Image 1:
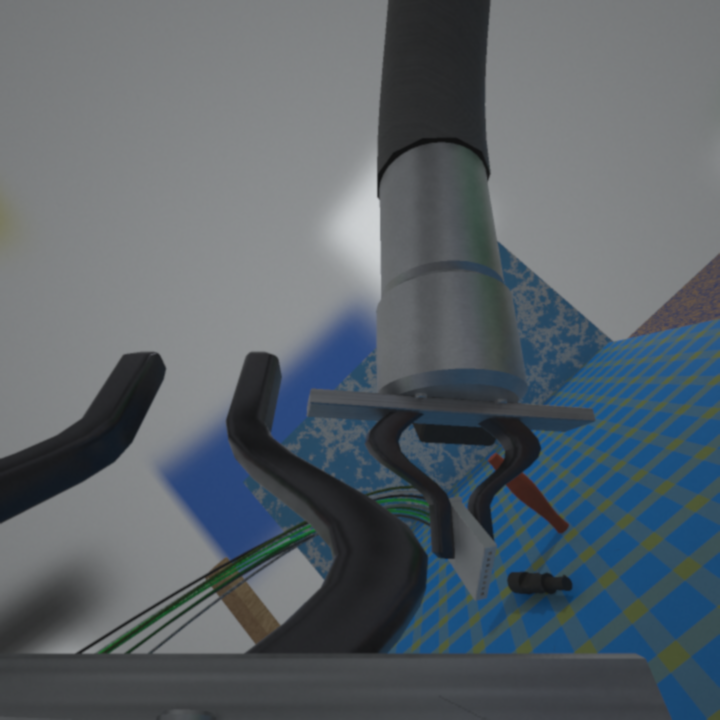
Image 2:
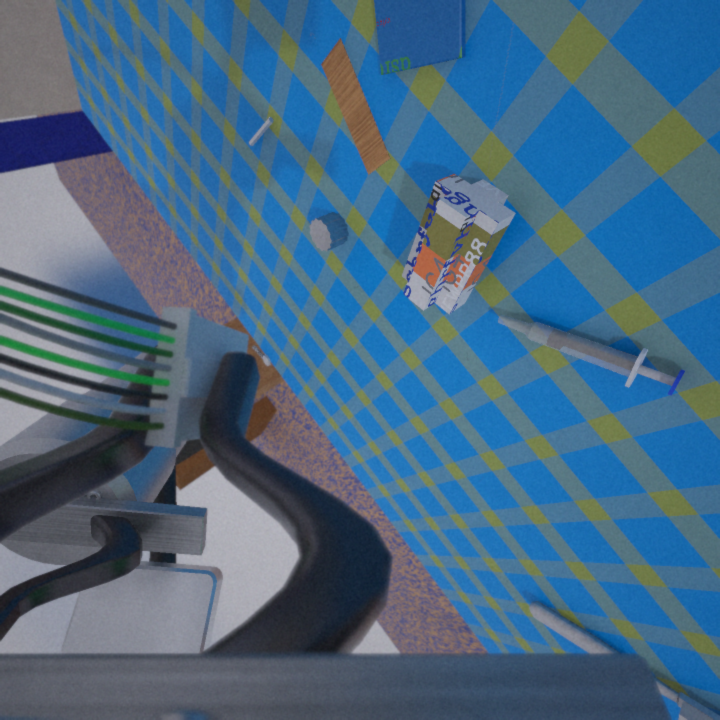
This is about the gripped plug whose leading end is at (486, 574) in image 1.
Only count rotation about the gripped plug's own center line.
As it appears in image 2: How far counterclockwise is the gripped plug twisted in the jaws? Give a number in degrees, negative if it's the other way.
-5
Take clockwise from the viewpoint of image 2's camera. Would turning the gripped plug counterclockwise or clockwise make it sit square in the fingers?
Counterclockwise
